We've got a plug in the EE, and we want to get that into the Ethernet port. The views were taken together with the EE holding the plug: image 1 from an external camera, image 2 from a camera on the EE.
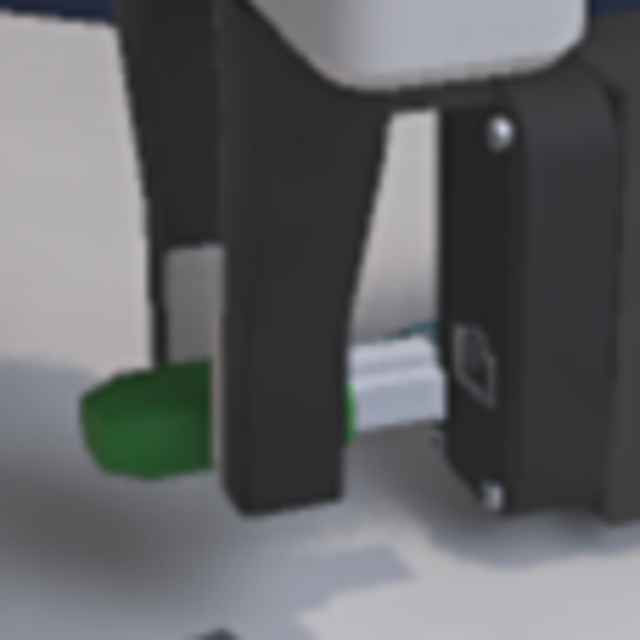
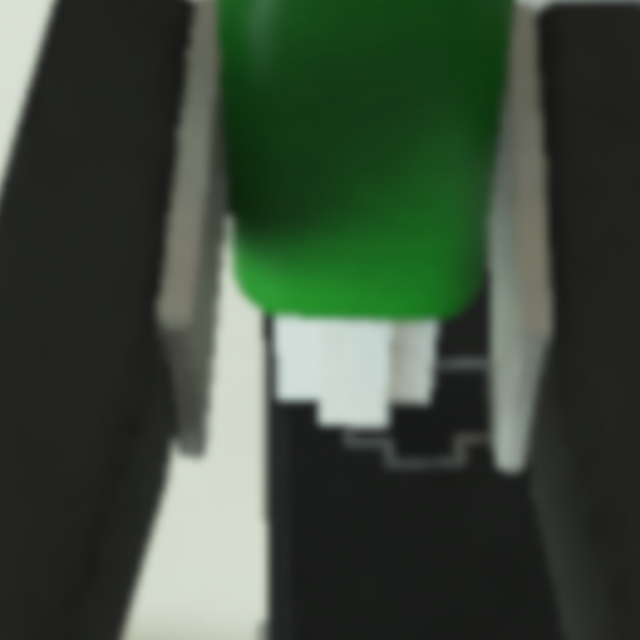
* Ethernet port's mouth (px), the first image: [476, 367]
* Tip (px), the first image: [429, 377]
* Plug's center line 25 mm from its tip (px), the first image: [270, 403]
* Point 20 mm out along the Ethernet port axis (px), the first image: [353, 387]
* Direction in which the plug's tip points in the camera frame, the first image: [0.90, -0.20, 0.38]
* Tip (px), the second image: [354, 366]
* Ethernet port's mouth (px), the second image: [420, 402]
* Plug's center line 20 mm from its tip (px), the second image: [358, 215]
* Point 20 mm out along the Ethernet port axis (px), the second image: [432, 267]
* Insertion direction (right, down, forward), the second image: [-0.04, 0.74, 0.67]
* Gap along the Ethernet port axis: 10 mm
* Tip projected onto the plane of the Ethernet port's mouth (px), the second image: [352, 431]
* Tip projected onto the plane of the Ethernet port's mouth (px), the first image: [492, 366]
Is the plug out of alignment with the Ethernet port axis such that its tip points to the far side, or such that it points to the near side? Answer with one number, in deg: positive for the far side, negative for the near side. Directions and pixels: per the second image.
0
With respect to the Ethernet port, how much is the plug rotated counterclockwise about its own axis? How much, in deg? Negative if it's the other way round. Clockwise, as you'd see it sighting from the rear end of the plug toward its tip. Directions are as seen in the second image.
-4
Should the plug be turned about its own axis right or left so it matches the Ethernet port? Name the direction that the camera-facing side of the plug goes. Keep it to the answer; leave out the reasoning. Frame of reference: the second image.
Right
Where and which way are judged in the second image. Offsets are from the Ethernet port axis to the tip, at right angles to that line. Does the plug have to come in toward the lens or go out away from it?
out
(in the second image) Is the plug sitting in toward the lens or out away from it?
in
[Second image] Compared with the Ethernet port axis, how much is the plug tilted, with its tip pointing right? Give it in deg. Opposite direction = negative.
0
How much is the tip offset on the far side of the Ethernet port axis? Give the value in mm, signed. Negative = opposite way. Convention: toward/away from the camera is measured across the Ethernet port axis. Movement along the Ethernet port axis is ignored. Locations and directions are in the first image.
-6
